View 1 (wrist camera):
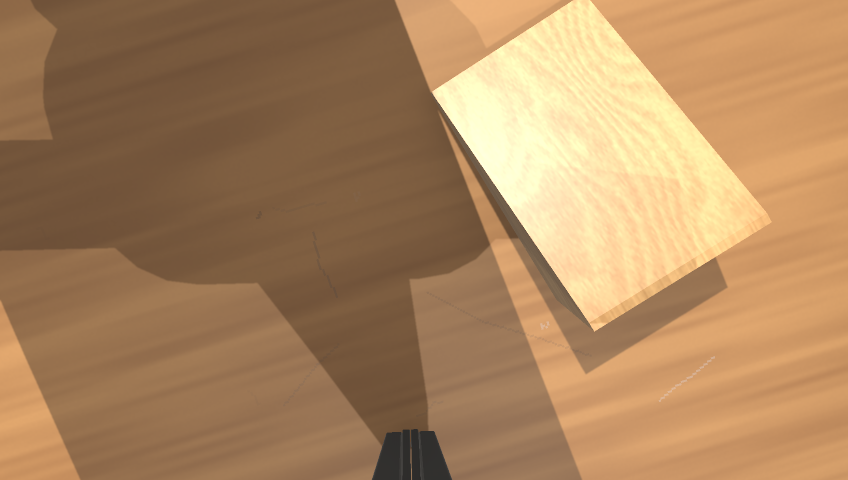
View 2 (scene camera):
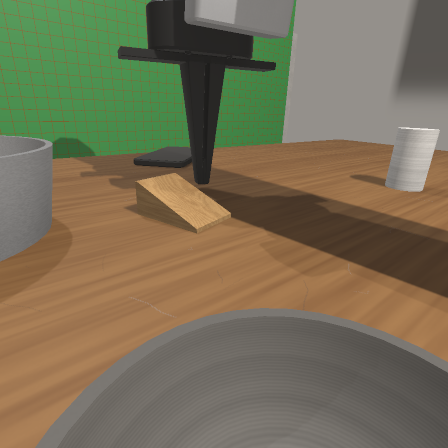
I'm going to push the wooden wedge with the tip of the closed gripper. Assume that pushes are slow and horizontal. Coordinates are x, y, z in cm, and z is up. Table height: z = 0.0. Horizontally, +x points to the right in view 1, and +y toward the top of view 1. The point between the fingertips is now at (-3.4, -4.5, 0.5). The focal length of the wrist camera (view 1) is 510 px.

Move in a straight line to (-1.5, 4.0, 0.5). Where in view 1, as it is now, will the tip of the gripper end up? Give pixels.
(501, 66)

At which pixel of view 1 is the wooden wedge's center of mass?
(596, 182)

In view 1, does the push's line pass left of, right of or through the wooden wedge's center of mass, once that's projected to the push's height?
Left of it

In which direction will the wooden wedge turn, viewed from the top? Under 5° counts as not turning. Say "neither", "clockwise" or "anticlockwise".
clockwise
